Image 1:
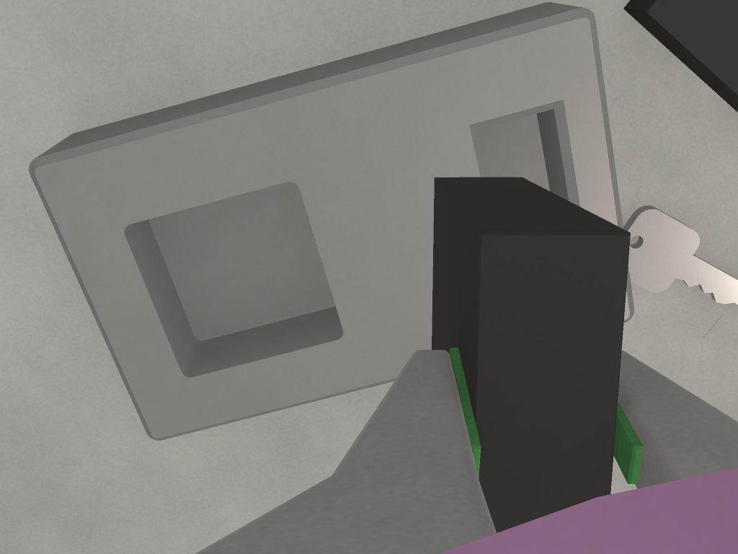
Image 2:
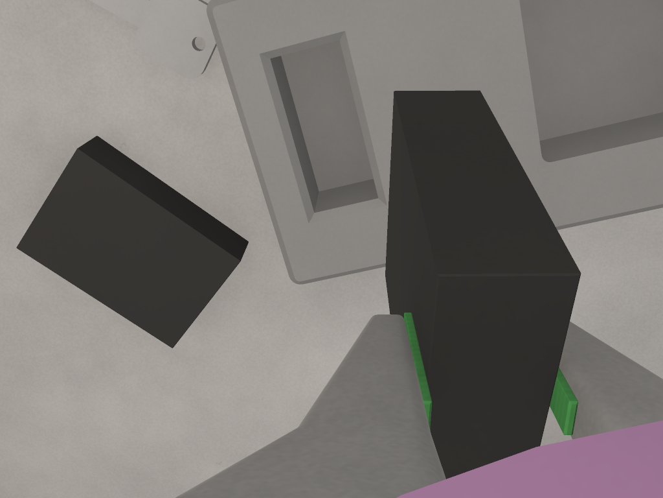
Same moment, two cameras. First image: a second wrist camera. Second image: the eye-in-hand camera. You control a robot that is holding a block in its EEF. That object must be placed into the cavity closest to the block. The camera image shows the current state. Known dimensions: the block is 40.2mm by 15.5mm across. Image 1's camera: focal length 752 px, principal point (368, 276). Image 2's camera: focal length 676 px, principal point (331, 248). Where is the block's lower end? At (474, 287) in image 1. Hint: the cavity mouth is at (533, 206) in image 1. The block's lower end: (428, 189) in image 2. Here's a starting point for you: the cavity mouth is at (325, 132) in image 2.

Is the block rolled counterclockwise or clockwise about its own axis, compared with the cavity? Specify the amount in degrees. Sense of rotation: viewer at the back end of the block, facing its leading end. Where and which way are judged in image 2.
clockwise, 14.6 degrees

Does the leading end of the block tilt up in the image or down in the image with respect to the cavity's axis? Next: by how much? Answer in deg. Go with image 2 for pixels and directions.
up, 9.3 degrees

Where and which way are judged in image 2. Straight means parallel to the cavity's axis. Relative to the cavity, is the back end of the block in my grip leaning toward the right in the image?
Yes

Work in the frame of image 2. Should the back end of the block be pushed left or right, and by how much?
Left, 3.2°

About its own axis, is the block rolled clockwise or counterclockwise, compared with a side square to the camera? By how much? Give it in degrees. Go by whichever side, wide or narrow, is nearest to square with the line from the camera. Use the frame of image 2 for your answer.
clockwise, 17.3 degrees

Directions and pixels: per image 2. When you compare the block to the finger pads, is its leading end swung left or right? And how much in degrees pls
left, 0.2 degrees
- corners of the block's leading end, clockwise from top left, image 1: (434, 177), (521, 176), (512, 390), (430, 390)
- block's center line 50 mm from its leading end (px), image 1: (530, 389)
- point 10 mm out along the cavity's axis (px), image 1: (544, 219)
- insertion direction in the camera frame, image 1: [-0.05, -0.38, 0.92]
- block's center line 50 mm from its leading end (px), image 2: (475, 364)
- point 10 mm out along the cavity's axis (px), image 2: (323, 142)
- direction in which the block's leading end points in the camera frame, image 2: [0.00, -0.54, 0.84]
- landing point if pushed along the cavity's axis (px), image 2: (414, 132)
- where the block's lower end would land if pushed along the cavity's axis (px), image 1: (439, 209)

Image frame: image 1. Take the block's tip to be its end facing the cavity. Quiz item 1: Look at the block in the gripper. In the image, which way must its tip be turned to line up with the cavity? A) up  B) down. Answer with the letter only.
A

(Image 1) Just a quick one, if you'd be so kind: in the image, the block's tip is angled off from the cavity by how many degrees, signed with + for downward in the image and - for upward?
+9.3°
